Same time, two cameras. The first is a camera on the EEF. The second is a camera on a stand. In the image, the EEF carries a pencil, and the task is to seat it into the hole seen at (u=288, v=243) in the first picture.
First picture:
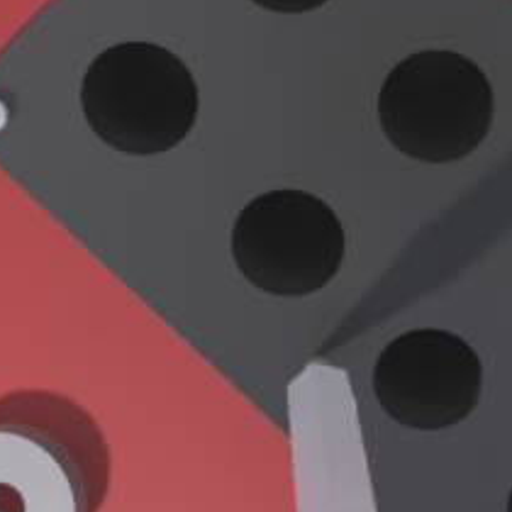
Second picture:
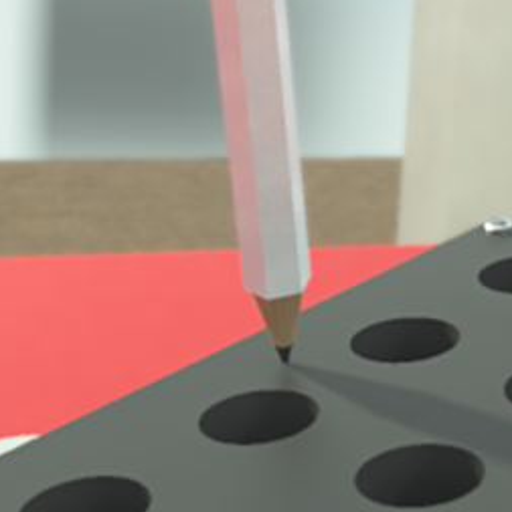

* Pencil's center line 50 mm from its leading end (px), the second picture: [252, 41]
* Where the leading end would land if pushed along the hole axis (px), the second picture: [285, 362]
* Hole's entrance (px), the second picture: [405, 339]
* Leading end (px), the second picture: [285, 361]

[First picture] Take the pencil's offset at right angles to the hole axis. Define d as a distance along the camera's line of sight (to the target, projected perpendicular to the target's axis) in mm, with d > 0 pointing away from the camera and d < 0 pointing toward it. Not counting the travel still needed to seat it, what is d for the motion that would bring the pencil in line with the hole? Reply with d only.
-16.2

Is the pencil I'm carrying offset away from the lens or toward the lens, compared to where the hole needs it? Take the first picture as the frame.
It's offset away from the lens.
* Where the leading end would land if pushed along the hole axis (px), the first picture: [316, 357]

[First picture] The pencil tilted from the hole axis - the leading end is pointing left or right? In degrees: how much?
Left, 7°

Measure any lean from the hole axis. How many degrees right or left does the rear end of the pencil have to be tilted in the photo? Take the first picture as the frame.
7° left.
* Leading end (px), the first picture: [316, 357]

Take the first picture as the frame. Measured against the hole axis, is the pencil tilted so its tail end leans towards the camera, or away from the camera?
Towards

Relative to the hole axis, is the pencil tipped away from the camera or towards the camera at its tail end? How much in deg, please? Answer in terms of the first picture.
Towards, 3°
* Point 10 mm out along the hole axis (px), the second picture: [399, 277]

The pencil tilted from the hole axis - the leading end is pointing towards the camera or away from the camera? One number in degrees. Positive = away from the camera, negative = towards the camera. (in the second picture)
+8

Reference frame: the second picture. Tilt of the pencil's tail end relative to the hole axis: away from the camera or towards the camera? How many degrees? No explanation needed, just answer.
Towards, 8°
